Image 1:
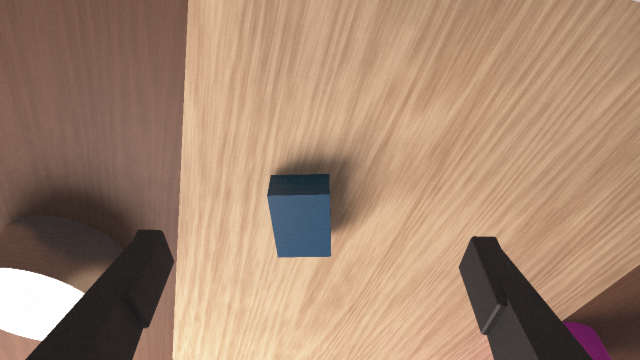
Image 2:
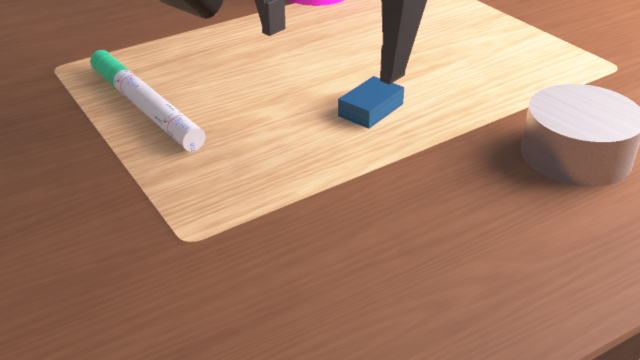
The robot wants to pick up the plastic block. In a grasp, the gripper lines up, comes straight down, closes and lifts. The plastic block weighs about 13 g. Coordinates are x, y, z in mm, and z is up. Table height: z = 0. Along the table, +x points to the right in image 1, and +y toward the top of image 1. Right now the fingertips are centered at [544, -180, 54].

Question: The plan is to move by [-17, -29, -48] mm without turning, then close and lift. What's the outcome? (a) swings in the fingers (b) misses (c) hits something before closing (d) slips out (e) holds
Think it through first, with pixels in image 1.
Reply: Open fingertips: [183, 206] and [379, 210]
Their height above the table: 6 mm
Way in: clear.
The fingers overlap it by 8 mm from their tips.
Width at the pads: 26 mm
Once gripped, the pads press on it head-on.
Weight: about 13 g
Center of mass: [302, 217], 5 mm horizontally from the middle of where it's gripped
The pads can hold that.
Answer: e

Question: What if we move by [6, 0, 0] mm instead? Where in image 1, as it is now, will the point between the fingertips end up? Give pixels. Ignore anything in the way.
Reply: [337, 249]
